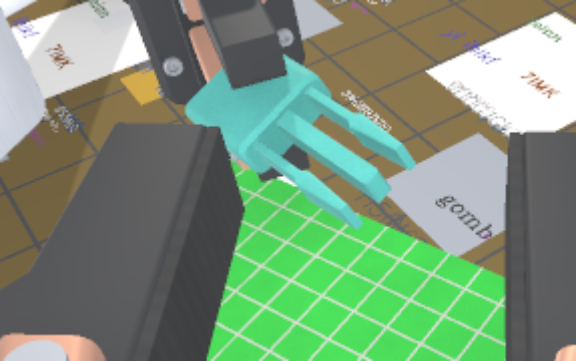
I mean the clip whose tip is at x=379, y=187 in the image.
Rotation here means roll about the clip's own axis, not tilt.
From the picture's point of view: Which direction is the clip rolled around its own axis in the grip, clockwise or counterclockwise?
Counterclockwise

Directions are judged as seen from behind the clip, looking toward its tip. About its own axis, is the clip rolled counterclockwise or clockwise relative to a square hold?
Clockwise
